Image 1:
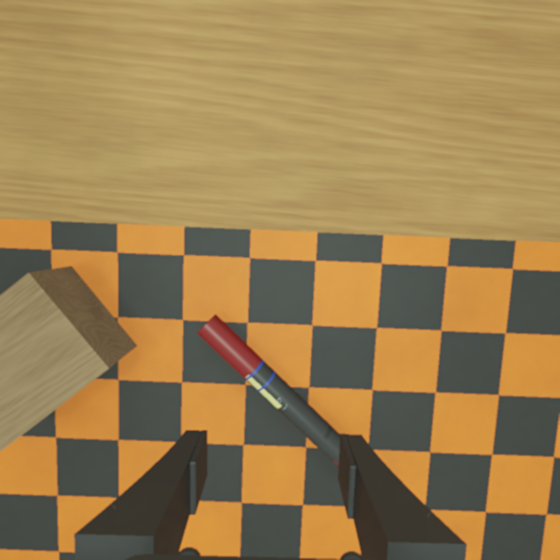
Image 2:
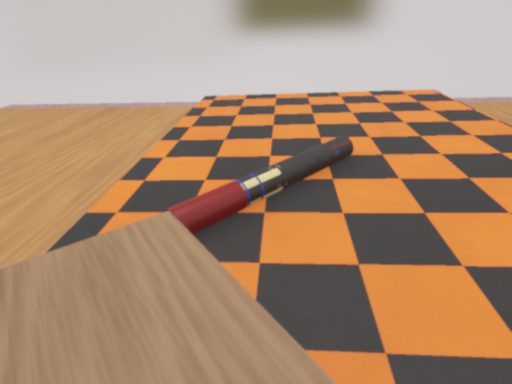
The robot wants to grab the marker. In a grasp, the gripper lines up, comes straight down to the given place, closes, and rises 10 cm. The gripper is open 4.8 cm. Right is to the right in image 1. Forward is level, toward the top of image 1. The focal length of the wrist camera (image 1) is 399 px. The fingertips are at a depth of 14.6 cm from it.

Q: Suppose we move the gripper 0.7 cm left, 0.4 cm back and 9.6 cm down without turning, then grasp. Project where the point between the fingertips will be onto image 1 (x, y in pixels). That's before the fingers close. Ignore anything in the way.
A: (264, 373)

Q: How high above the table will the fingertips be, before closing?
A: 1.5 cm

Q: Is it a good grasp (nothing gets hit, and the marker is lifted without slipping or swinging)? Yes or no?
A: No

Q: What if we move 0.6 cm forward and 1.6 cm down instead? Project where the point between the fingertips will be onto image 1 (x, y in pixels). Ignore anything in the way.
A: (273, 418)

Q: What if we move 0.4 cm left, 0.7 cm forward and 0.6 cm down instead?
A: (263, 427)

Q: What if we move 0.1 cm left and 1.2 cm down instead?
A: (272, 437)

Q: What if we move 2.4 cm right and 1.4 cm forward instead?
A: (338, 418)

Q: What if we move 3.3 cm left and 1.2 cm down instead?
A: (191, 437)

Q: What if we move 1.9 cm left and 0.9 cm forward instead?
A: (220, 431)

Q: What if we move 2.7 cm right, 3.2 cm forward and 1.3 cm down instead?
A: (343, 359)

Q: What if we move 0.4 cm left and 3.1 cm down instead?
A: (264, 415)
